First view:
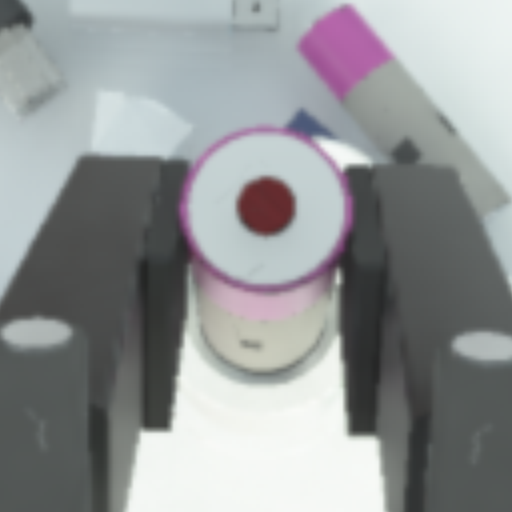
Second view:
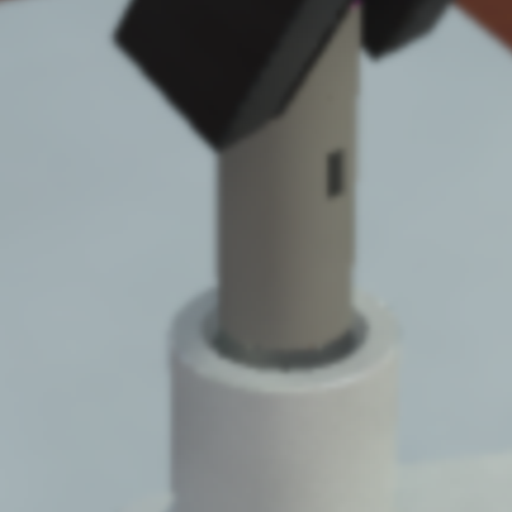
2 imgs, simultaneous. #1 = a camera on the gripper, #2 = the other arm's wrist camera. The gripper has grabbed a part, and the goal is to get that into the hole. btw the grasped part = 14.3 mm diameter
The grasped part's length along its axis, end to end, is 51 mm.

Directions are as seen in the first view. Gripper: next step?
It's lined up and straight, so push it straight in.
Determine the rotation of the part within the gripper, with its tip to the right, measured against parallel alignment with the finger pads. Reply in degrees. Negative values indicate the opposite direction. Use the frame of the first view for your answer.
-0.1
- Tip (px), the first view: (262, 307)
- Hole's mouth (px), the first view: (262, 308)
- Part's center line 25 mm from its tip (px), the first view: (264, 265)
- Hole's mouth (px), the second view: (284, 328)
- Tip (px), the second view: (285, 319)
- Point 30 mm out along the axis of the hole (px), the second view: (287, 58)
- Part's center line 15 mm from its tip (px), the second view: (286, 187)
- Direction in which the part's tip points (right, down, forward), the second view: [0.02, 0.77, 0.63]
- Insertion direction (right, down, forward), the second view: [0.02, 0.77, 0.64]
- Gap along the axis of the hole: 1.1 mm
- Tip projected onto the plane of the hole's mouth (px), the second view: (284, 328)
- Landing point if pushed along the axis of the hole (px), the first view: (262, 308)
